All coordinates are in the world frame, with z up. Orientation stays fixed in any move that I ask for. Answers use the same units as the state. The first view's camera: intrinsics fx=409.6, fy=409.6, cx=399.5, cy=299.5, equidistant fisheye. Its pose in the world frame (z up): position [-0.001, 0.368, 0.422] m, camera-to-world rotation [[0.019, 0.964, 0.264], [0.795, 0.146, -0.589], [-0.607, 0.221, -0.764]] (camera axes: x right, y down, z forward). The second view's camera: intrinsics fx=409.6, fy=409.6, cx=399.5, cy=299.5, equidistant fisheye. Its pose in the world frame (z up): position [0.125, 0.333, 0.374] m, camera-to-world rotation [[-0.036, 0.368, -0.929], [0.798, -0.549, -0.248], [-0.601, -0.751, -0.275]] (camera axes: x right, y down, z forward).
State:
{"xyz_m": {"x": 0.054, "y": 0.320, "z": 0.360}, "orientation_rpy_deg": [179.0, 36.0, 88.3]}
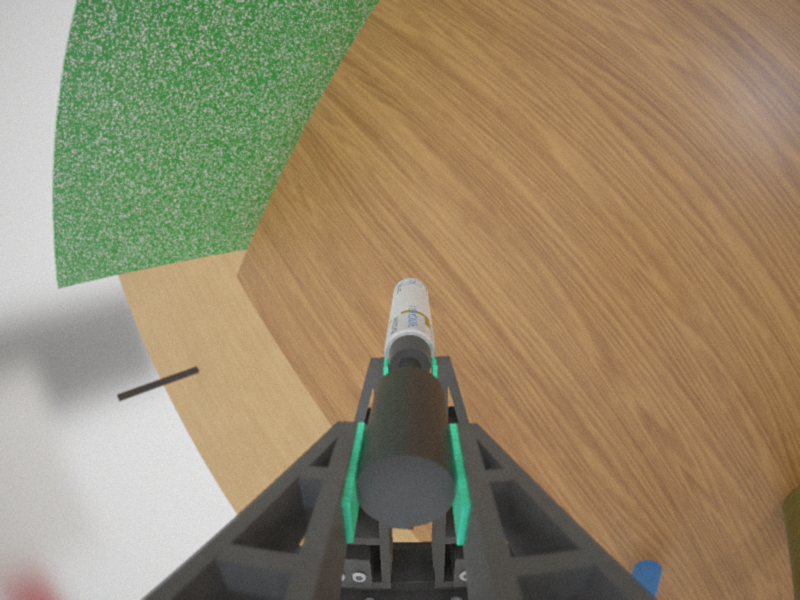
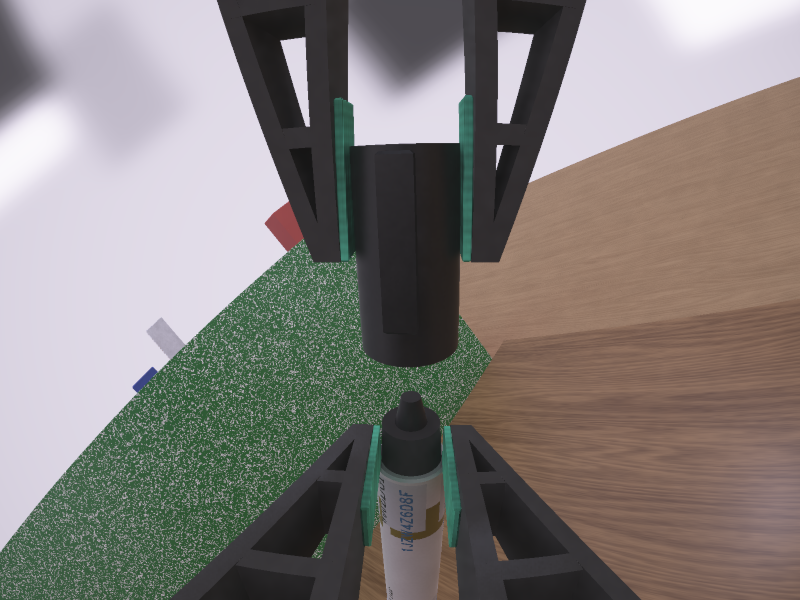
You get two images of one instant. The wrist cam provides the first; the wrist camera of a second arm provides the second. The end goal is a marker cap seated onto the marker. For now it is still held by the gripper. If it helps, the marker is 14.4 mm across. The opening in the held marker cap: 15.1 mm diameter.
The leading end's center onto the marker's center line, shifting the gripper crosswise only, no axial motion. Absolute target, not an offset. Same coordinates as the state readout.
{"x": 0.054, "y": 0.320, "z": 0.360}
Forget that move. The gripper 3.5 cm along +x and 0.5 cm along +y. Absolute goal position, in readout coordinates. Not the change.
{"x": 0.089, "y": 0.325, "z": 0.360}
